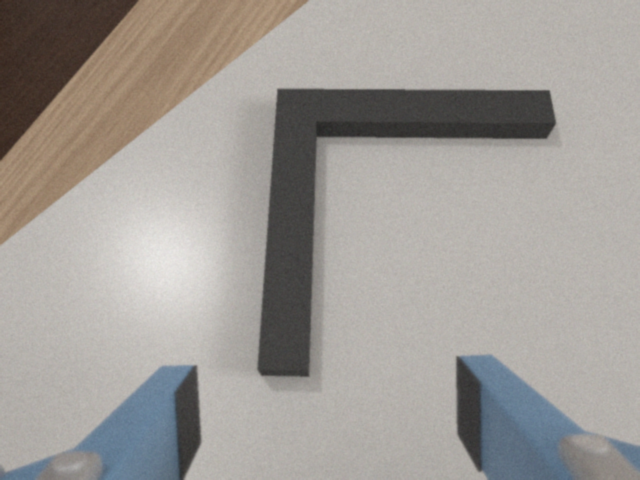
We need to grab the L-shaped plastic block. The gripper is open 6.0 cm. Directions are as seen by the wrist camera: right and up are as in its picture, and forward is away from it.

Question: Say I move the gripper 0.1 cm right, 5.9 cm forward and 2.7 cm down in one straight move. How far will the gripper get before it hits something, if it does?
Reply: All the way
